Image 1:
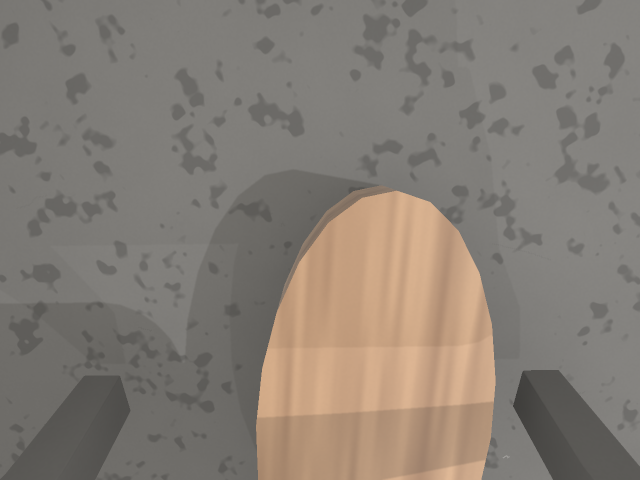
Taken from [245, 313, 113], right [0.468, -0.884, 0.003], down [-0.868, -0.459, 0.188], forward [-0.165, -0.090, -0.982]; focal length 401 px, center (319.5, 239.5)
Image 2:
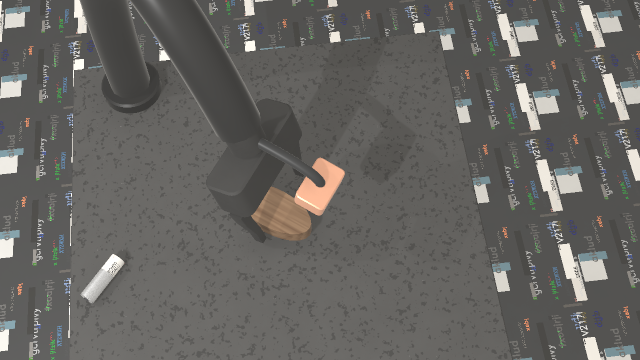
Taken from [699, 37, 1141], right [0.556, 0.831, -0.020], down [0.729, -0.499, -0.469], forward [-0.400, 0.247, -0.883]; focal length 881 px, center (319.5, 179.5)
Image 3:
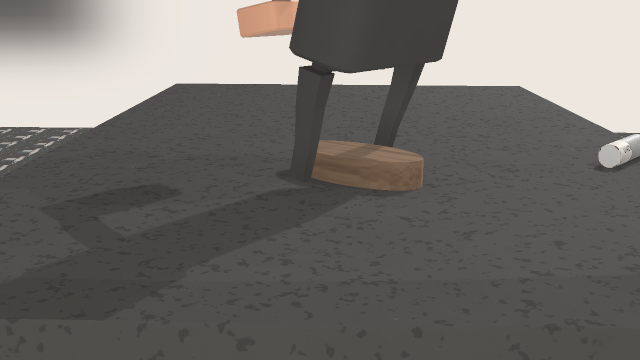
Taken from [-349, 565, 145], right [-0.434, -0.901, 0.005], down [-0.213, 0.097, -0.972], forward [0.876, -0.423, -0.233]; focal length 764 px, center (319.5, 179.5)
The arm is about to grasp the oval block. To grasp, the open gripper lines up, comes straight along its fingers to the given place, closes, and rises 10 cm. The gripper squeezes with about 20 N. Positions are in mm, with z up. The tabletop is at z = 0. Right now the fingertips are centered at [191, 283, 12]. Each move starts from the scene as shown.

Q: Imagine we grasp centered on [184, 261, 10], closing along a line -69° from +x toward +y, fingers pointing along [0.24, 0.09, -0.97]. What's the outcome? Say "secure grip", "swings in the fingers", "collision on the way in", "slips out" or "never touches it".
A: secure grip

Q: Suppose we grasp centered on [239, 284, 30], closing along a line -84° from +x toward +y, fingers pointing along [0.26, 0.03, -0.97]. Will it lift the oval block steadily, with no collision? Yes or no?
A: No

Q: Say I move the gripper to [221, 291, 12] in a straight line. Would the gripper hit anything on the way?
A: No.

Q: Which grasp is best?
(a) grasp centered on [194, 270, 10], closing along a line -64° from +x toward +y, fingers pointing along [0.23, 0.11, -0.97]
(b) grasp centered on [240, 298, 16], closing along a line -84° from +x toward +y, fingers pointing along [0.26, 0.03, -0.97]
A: (a)

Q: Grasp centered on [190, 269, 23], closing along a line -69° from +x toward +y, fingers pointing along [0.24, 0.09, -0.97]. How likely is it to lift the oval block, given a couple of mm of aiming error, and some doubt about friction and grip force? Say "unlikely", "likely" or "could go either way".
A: could go either way

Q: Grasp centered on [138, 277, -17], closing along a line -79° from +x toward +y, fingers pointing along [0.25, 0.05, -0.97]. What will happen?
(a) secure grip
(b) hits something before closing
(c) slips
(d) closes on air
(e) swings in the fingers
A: b

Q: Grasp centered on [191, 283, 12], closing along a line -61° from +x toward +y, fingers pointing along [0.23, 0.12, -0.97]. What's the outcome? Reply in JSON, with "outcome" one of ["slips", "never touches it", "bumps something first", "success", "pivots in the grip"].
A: {"outcome": "success"}

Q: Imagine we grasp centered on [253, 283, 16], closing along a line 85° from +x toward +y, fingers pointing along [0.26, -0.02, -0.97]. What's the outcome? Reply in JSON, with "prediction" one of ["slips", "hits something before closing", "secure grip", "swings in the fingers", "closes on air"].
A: {"prediction": "slips"}

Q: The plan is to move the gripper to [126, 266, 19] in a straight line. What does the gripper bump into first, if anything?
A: Nothing

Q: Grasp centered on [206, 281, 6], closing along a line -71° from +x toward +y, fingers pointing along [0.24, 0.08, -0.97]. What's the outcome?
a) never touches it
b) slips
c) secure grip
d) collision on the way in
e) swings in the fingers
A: c

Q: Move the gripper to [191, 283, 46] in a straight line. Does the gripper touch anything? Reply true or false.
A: false

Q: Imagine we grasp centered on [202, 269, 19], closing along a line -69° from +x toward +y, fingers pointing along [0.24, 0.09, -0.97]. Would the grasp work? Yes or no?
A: Yes

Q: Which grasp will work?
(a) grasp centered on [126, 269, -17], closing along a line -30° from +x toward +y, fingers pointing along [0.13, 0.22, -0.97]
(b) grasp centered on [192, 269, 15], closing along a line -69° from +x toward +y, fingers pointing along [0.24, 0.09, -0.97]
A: (b)
